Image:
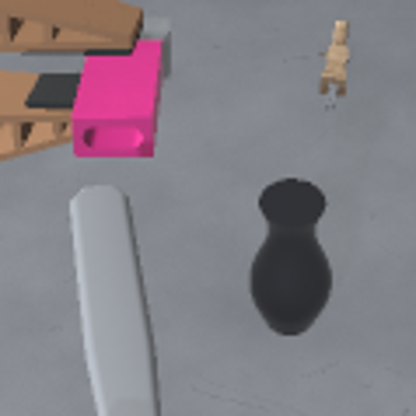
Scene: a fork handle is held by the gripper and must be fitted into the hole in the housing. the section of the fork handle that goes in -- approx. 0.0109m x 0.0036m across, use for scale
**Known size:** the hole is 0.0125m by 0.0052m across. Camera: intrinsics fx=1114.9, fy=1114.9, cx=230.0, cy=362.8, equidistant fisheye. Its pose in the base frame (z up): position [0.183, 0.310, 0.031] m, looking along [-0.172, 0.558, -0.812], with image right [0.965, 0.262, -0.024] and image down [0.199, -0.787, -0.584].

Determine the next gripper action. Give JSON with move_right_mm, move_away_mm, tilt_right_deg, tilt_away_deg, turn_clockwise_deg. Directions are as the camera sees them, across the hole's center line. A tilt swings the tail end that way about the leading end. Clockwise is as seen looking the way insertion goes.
{"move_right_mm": 1.0, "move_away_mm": 4.7, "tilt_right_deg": -10, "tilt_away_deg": 2, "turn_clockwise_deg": 0}
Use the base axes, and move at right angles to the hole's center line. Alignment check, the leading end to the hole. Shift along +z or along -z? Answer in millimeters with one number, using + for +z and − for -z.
-4.7
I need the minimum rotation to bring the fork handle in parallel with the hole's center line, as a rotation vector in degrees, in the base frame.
[0, -2, -10]
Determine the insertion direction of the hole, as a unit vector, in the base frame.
[-0.26, 0.95, -0.20]
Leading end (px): (97, 190)
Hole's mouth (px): (112, 137)
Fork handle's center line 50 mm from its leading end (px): (124, 375)
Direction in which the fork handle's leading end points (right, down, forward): [-0.17, -0.68, 0.72]
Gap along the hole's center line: 27.0 mm
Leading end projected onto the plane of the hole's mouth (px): (111, 117)
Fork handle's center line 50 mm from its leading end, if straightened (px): (66, 376)
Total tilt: 10°
